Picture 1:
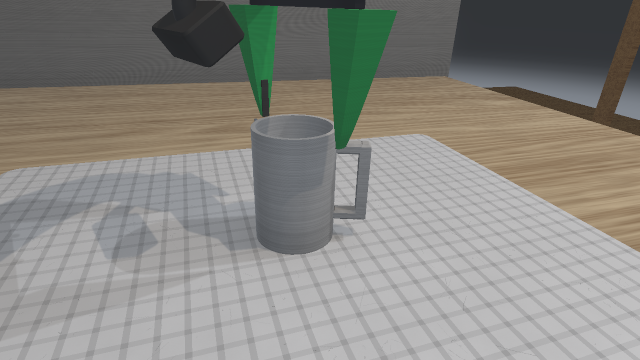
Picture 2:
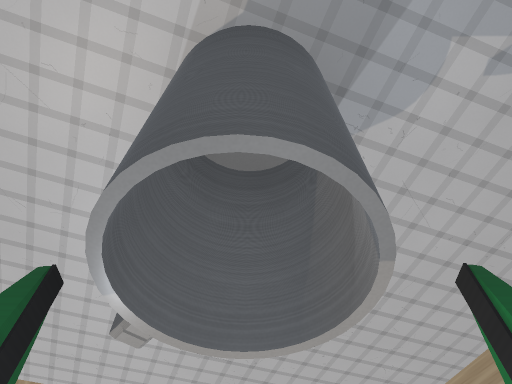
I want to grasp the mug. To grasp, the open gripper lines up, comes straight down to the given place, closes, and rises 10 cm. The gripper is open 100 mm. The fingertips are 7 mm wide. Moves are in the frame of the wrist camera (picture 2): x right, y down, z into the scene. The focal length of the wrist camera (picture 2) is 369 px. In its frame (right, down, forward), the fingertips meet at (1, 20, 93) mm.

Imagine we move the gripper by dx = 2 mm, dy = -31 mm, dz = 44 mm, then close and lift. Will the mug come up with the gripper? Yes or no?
Yes

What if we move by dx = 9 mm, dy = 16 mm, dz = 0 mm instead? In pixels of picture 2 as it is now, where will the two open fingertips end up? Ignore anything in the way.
(94, 335) and (493, 334)

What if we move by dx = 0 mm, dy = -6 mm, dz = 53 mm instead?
(131, 227) and (384, 227)
